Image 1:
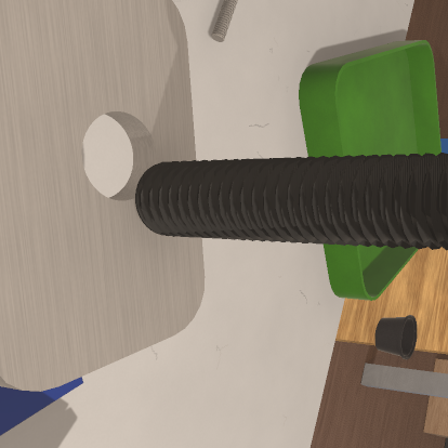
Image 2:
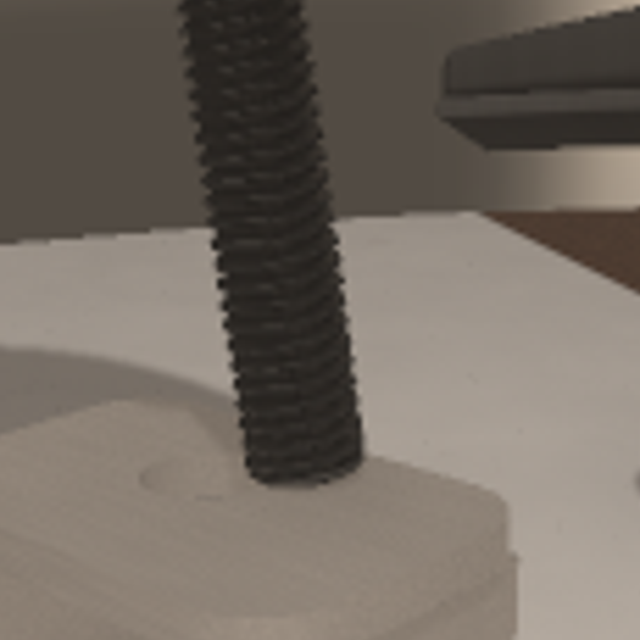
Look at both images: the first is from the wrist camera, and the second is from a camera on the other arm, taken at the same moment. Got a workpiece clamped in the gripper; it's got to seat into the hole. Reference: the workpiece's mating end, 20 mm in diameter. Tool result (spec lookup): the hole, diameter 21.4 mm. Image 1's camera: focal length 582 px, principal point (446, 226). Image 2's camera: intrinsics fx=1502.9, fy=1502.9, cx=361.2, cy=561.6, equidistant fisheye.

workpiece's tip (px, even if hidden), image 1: (167, 199)
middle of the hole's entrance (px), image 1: (121, 156)
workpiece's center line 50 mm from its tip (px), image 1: (321, 200)
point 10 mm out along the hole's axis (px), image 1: (154, 156)
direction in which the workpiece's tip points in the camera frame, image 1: [-0.90, -0.03, 0.43]
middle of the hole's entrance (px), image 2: (205, 474)
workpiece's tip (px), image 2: (306, 464)
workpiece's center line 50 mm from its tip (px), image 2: (262, 160)
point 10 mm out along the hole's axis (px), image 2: (202, 415)
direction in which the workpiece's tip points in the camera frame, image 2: [0.12, 0.88, 0.45]
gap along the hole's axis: 1 mm
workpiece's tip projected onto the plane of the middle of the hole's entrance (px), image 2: (307, 471)
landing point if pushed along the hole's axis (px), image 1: (163, 198)

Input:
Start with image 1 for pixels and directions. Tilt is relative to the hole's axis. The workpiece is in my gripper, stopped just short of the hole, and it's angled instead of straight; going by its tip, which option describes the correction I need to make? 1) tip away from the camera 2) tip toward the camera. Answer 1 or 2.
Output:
2

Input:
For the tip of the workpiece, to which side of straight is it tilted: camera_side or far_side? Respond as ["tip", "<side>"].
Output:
["tip", "far_side"]

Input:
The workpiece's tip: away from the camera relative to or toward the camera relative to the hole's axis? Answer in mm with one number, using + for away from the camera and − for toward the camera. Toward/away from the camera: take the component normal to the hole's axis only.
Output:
+13

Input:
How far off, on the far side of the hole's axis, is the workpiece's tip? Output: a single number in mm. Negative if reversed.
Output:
+13

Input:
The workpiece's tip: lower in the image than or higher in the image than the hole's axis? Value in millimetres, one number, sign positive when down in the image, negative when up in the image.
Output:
+10

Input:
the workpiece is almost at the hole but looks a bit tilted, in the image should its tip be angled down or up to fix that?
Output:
its tip should be angled up.

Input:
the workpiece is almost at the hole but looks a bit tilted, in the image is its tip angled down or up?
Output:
its tip is angled down.
